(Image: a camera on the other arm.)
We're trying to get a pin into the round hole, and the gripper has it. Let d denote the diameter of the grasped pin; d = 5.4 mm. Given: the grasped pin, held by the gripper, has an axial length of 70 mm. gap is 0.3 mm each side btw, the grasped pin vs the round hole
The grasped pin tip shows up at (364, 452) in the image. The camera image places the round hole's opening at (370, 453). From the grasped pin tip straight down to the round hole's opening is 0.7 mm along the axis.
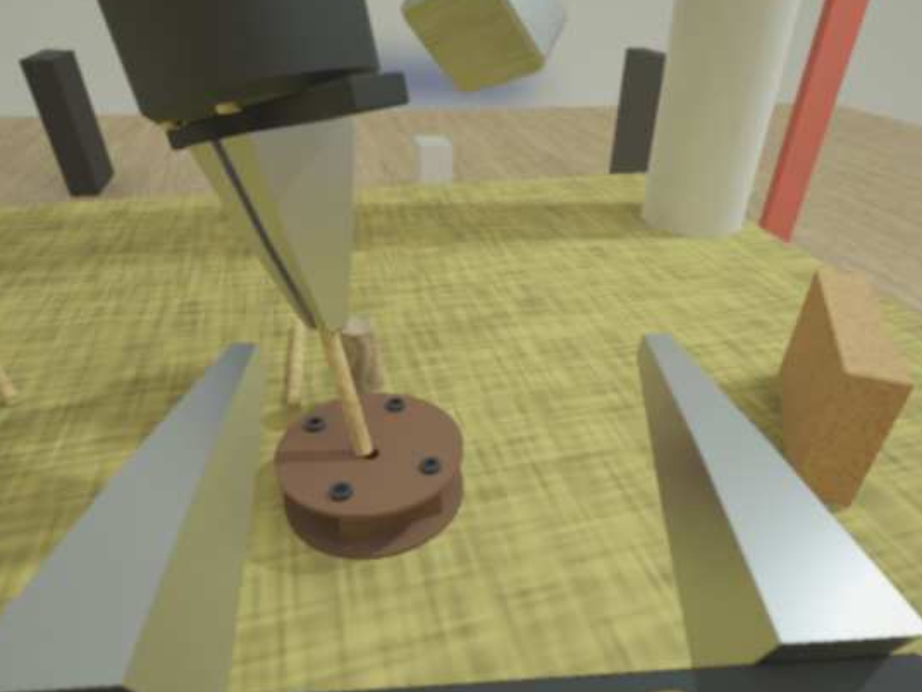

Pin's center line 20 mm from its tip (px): (347, 396)
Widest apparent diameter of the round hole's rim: 19 px
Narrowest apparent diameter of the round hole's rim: 12 px
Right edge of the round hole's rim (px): (379, 452)
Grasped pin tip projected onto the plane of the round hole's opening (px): (364, 454)
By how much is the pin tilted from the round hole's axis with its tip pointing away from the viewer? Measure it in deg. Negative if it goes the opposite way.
-12
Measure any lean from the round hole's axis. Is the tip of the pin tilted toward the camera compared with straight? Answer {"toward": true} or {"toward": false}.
{"toward": true}
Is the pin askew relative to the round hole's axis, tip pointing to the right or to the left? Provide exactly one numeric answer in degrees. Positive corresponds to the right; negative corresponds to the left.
8
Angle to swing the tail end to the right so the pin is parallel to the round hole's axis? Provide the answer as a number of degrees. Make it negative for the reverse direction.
8
